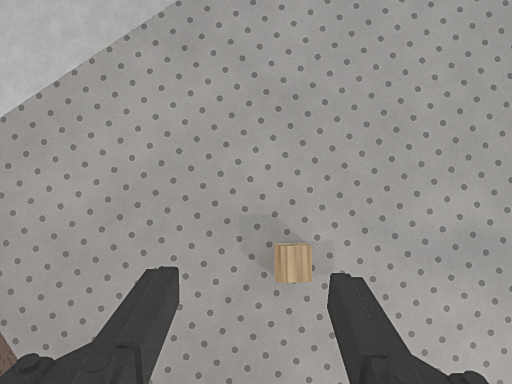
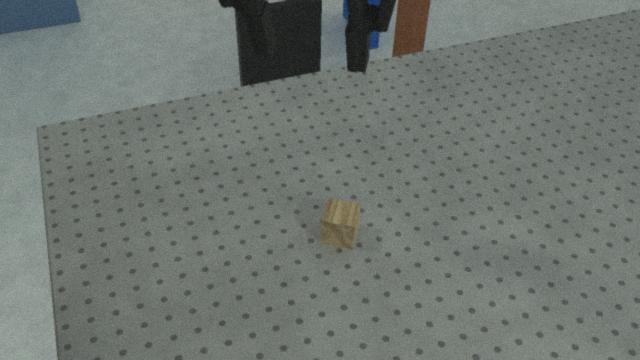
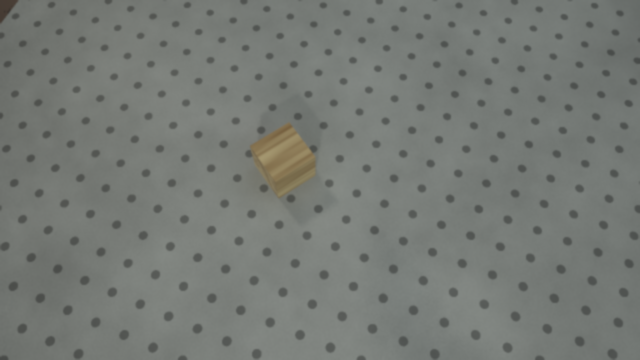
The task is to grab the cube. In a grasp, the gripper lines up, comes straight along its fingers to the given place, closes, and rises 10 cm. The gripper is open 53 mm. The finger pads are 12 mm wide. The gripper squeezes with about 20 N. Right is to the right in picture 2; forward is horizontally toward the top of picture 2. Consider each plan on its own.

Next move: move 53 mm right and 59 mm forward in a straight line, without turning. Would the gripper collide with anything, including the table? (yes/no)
no

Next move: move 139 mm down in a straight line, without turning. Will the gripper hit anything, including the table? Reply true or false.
true

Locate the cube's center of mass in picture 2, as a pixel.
[340, 223]

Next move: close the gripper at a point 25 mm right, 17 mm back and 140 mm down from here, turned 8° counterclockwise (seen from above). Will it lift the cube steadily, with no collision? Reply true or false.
true

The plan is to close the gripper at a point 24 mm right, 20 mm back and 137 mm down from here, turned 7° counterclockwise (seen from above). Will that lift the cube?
Yes

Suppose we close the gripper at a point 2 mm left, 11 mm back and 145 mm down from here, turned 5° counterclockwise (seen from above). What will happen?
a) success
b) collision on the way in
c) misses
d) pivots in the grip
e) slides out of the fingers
b
